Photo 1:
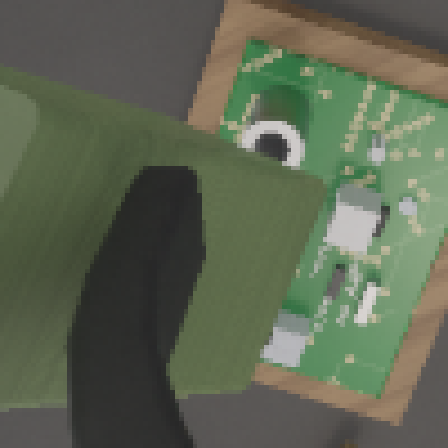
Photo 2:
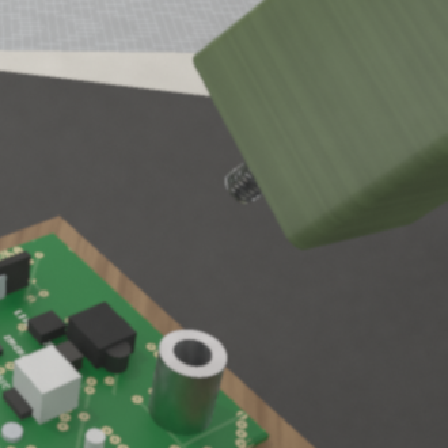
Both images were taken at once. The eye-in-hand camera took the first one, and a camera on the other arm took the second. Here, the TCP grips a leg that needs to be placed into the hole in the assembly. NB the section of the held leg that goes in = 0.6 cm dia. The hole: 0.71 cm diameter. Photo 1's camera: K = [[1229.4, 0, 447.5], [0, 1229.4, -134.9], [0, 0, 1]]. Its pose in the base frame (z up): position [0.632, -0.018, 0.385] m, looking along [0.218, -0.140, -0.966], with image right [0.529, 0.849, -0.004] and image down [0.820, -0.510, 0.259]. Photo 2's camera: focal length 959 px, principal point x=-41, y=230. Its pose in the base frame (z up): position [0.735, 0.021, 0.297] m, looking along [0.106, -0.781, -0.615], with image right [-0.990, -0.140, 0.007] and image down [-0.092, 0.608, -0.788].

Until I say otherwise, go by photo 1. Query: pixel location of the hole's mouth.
x=271, y=148

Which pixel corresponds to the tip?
x=216, y=249

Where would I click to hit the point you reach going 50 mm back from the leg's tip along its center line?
x=115, y=235

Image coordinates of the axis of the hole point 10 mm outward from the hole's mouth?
x=263, y=175

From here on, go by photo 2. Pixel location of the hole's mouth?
x=192, y=352

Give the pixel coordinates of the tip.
x=238, y=188

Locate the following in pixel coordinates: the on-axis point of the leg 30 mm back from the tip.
x=389, y=82

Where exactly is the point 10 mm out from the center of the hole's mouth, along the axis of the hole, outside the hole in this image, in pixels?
x=201, y=312

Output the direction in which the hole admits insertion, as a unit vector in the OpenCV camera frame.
[-0.01, 0.79, 0.62]

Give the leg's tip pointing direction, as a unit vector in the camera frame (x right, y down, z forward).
[-0.48, 0.46, 0.74]

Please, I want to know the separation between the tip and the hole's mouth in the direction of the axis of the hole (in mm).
34.1 mm

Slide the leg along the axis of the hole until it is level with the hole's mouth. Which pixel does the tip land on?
x=203, y=340

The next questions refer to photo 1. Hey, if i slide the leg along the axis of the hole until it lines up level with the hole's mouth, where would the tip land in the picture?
x=249, y=149

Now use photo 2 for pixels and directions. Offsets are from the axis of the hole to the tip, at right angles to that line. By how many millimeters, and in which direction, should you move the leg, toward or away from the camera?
3.9 mm toward the camera

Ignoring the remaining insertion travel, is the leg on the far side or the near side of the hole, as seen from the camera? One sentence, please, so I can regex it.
It is on the far side.

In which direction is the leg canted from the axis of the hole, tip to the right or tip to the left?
Left

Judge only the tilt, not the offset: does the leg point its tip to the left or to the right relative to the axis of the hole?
Left

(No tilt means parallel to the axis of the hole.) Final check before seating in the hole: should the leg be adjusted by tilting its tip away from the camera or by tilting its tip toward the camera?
It should be adjusted by tilting its tip 9° toward the camera.
